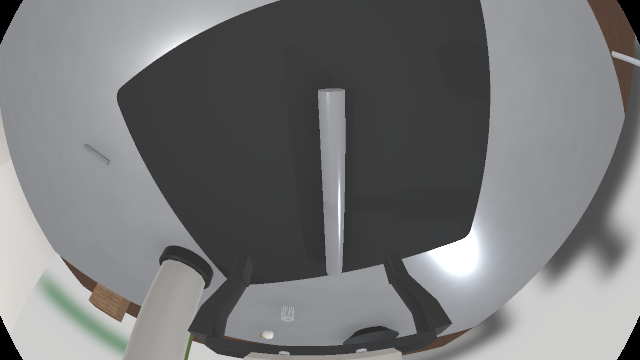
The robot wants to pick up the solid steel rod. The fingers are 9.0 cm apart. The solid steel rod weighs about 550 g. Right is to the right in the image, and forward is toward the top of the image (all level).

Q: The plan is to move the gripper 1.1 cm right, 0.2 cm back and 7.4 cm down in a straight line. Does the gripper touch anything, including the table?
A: No.
